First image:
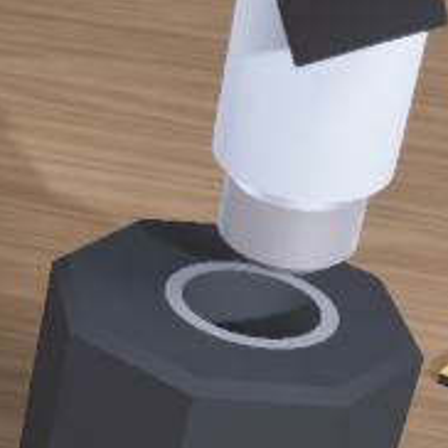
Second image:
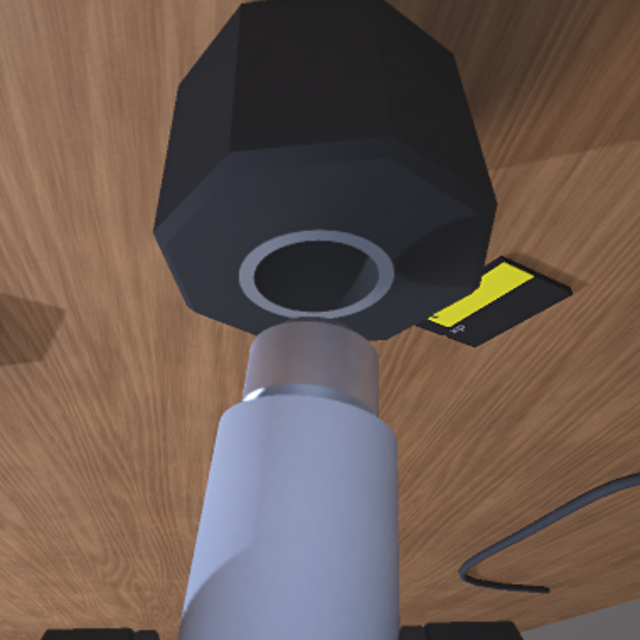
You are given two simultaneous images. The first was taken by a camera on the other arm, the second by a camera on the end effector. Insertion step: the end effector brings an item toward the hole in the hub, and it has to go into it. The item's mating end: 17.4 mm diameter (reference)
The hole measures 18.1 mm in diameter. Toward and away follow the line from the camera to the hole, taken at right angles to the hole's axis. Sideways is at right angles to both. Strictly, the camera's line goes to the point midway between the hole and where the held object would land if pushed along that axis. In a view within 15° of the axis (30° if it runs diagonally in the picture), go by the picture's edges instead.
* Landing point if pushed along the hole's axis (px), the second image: (313, 287)
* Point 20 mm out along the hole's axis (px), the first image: (283, 167)
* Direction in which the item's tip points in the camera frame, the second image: [0.13, -0.74, 0.66]
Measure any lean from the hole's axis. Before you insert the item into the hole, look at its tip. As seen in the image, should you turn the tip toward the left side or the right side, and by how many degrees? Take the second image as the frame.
The left side, 6 degrees
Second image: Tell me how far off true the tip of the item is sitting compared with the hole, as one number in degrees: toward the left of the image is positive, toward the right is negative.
-6°
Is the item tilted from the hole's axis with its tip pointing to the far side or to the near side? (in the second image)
Far side
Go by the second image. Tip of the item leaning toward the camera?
No
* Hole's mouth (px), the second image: (315, 278)
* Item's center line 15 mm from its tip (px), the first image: (304, 147)
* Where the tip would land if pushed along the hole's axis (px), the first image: (269, 306)
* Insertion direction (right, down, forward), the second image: [0.02, -0.78, 0.63]
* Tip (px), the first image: (283, 247)
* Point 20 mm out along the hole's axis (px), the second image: (321, 411)
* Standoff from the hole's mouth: 9.0 mm
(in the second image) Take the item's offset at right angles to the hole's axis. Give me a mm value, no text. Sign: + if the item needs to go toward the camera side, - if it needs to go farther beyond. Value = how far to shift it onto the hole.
2.3
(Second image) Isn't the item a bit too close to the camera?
No
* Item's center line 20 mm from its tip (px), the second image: (302, 487)
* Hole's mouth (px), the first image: (251, 303)
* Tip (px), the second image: (315, 341)
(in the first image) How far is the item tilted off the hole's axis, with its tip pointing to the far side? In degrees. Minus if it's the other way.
7
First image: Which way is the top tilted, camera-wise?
Toward the camera.
